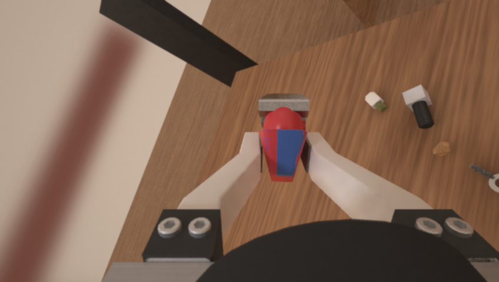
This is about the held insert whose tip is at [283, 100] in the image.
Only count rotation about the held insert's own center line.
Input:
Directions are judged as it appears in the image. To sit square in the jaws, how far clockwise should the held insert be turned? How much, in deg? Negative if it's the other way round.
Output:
7
